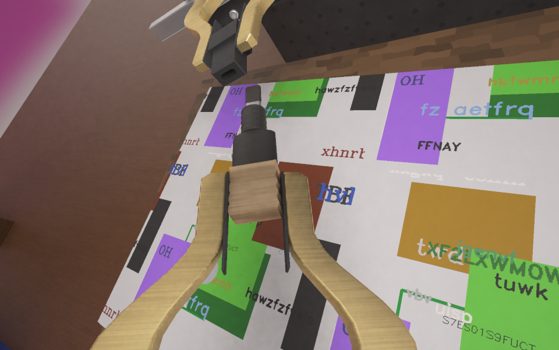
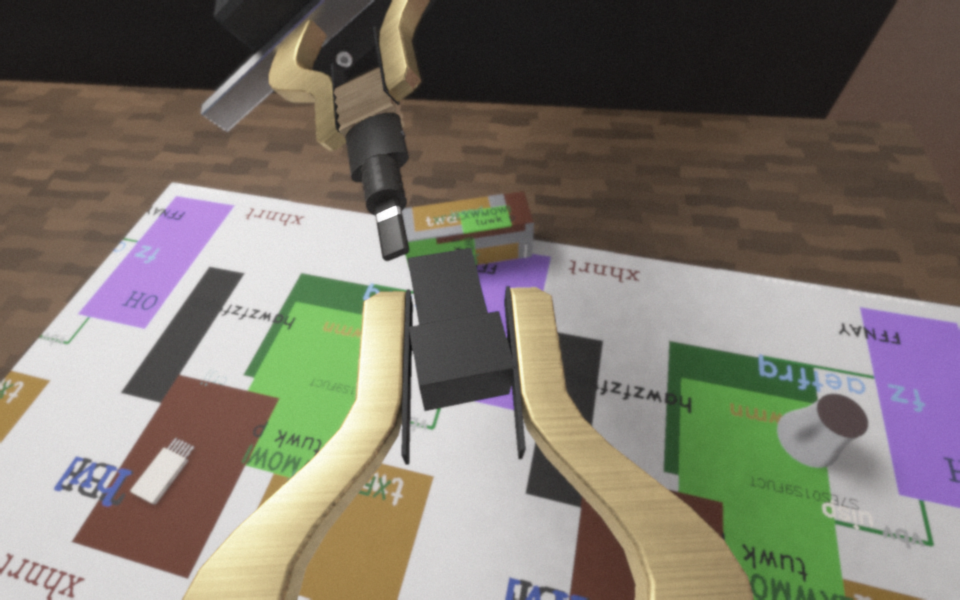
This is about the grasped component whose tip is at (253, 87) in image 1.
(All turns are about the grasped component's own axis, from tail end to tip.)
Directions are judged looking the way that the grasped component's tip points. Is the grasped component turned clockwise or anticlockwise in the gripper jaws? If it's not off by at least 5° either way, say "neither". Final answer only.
anticlockwise
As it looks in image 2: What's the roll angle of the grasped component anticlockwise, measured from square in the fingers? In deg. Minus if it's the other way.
-14
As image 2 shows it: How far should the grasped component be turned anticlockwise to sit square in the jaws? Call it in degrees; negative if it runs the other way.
14
